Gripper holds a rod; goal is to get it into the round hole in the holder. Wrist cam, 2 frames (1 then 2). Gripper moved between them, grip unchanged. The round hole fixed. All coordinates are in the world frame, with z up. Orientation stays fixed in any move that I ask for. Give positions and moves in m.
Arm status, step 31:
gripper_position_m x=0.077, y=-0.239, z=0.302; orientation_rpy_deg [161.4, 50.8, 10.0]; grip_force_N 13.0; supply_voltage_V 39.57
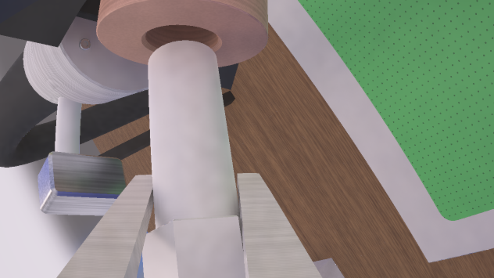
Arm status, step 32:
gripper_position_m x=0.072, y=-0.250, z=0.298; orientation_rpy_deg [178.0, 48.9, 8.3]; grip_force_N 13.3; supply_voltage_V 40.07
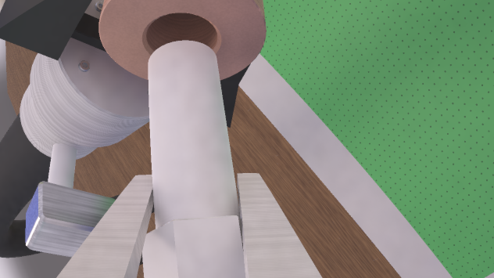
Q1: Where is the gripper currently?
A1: x=0.072, y=-0.250, z=0.298
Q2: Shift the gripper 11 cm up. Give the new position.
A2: x=0.072, y=-0.250, z=0.408
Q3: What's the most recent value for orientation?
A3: [178.0, 48.9, 8.3]
